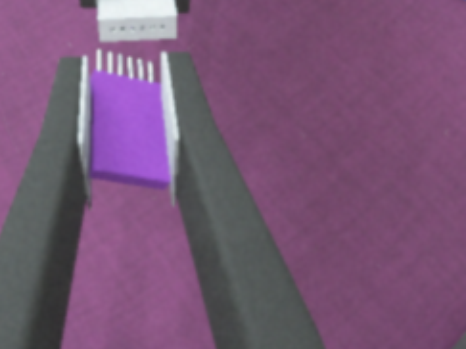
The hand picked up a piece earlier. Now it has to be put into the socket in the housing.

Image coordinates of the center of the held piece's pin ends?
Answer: [125, 57]
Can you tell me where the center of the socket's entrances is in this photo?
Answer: [137, 28]
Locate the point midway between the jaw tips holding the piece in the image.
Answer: [126, 90]
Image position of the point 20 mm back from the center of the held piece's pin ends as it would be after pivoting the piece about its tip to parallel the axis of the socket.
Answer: [128, 117]
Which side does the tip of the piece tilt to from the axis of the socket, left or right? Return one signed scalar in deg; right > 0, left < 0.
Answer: 0
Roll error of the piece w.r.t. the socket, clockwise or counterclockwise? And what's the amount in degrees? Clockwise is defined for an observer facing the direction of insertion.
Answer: 22° clockwise
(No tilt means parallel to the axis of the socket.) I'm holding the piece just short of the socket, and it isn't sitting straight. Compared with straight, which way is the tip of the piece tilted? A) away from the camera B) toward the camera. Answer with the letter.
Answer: B
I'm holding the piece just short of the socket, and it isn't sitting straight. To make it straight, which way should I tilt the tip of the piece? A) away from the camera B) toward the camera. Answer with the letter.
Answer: A
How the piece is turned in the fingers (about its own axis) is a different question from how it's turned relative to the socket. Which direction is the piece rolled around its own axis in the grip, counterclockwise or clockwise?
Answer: Clockwise
